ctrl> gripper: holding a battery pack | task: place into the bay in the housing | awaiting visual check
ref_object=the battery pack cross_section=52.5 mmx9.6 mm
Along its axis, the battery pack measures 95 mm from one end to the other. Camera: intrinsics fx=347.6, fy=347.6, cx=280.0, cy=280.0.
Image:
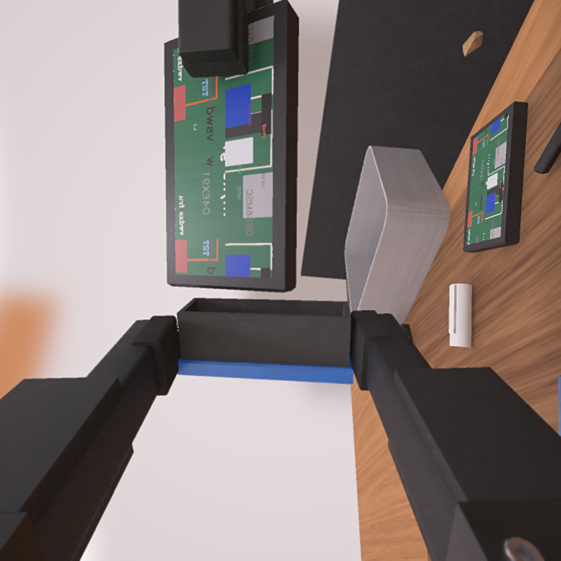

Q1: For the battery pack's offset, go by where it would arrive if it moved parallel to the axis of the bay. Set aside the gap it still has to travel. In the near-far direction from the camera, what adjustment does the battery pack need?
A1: Move it nearer the camera.

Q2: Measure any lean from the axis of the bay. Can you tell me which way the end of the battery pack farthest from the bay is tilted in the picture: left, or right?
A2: Right

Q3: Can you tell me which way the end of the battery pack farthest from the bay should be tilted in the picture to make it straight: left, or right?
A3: Left

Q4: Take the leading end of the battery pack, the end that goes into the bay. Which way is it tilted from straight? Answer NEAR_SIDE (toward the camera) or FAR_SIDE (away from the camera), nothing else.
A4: NEAR_SIDE

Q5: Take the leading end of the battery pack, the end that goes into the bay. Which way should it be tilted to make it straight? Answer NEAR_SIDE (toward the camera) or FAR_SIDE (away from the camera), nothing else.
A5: FAR_SIDE

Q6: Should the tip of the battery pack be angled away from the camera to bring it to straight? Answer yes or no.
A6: yes

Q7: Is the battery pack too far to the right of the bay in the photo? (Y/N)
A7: N

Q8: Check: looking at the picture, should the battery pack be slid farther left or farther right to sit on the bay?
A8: Farther right
